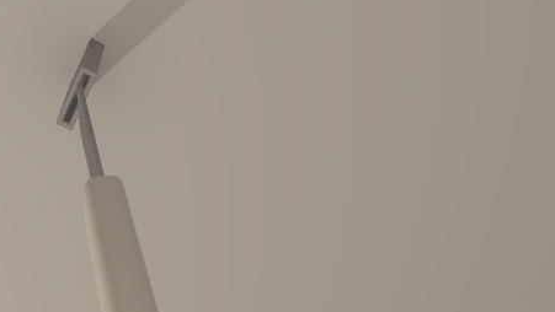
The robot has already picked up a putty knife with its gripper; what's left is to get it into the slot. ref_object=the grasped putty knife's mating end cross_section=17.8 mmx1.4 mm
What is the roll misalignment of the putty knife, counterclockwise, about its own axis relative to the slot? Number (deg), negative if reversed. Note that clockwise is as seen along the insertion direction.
+27
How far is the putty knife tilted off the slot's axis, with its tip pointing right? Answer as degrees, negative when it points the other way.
-10
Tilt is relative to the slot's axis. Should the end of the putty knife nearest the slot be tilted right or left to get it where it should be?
right
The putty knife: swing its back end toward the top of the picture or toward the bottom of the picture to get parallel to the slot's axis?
Up
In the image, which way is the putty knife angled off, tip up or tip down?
Tip up
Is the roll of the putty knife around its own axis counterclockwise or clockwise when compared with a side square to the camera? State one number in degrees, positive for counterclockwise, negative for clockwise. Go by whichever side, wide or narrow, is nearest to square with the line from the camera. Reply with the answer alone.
-9
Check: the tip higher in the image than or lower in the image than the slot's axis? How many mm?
6.3 mm higher
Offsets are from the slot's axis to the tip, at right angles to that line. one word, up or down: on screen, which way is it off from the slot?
up
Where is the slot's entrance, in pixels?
(76, 99)
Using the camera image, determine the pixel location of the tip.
(78, 96)
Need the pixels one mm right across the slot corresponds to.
2.8
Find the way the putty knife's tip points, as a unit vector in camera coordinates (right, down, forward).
[-0.16, -0.61, 0.77]
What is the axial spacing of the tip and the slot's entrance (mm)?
21.7
